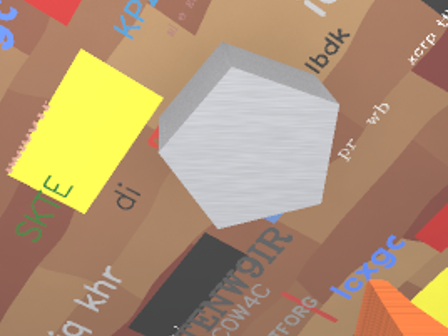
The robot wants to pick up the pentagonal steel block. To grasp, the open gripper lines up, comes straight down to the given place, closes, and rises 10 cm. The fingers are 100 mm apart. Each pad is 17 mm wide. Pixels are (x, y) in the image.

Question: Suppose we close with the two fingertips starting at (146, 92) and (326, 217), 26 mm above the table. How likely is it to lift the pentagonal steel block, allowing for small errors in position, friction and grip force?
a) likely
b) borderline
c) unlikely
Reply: b
